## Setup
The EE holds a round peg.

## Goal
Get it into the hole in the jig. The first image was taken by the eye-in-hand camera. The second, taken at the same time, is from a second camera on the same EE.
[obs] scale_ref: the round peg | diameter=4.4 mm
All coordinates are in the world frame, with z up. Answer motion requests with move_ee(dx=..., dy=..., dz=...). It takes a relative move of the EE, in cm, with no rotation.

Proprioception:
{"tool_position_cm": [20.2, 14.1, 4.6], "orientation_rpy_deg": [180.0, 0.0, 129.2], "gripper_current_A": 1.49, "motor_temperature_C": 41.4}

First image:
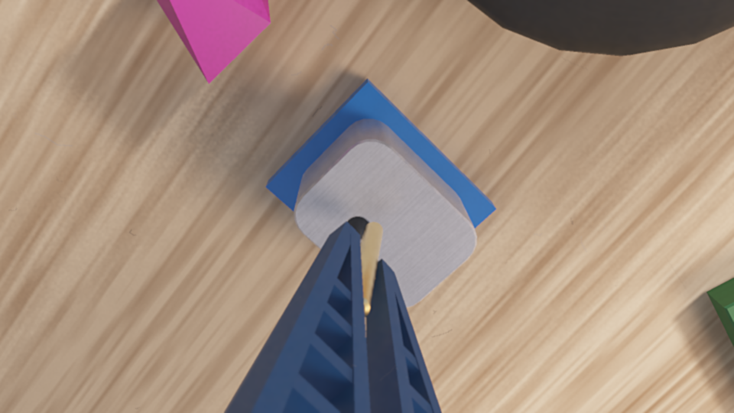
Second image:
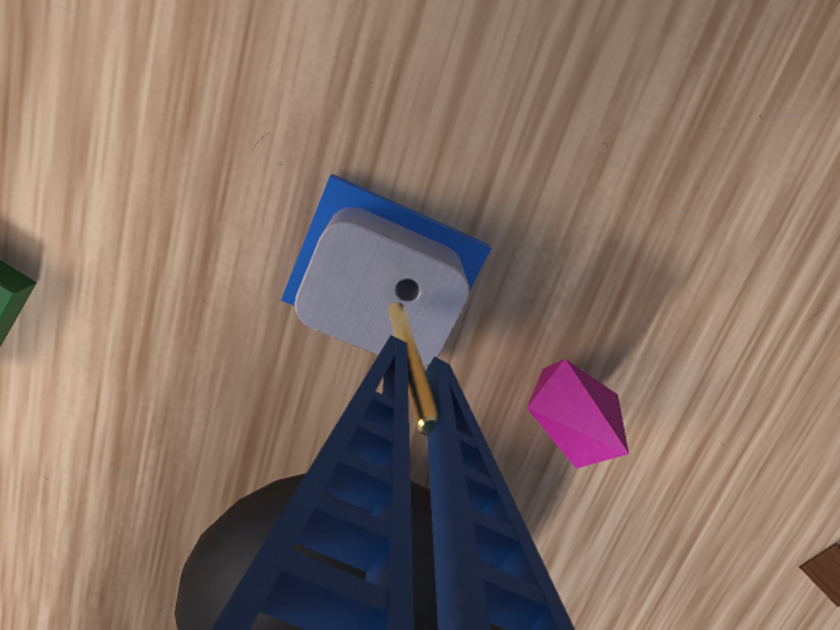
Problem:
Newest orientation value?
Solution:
[180.0, 0.0, 129.2]
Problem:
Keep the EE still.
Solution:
move_ee(dx=0.0, dy=0.0, dz=0.0)
